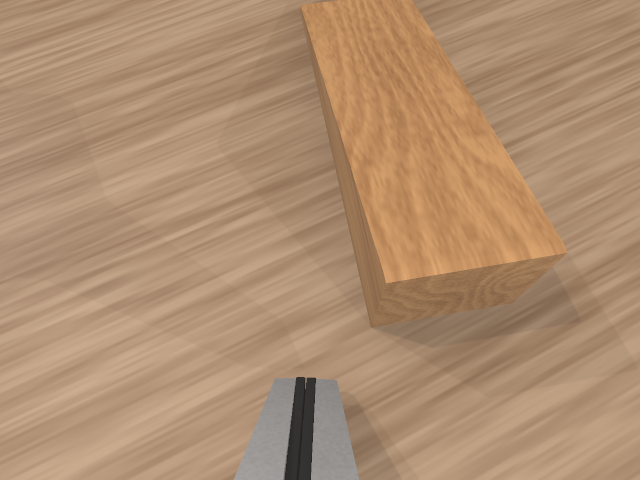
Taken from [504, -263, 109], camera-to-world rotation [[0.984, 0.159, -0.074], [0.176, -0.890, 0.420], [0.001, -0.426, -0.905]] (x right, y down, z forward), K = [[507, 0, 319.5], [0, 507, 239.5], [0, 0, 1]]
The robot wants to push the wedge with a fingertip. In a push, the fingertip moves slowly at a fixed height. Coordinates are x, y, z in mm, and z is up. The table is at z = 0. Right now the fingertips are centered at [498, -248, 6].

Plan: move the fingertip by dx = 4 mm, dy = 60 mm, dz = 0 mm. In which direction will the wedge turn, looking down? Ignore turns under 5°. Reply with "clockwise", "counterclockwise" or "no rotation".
no rotation
